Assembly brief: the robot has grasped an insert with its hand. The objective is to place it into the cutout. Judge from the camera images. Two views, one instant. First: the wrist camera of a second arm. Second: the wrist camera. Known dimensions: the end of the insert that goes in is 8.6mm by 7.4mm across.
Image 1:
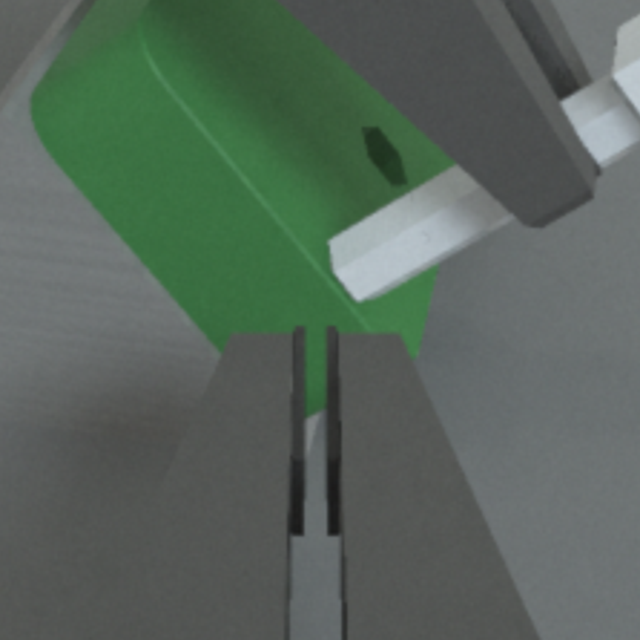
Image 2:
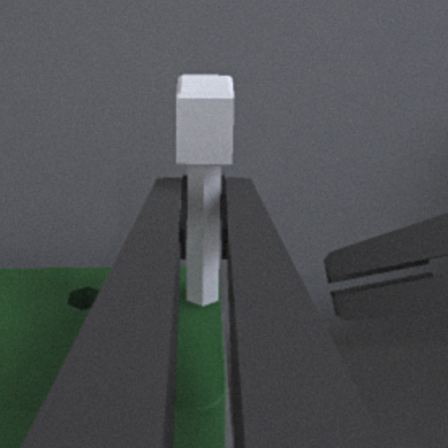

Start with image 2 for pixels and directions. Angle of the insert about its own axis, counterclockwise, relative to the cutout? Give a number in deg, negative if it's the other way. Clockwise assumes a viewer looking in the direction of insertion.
-1

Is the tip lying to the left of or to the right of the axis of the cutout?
right

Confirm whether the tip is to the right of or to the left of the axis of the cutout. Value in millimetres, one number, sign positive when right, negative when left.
28.3

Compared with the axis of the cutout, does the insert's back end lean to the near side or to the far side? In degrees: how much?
0 degrees
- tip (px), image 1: [348, 272]
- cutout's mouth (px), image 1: [384, 155]
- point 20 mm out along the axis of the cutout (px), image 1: [516, 74]
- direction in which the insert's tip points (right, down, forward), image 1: [-0.77, 0.48, 0.42]
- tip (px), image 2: [202, 296]
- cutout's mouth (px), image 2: [85, 298]
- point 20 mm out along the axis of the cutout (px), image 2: [80, 227]
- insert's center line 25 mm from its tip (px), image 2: [203, 207]
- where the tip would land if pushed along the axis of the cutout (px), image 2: [202, 297]
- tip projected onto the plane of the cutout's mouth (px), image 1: [347, 272]
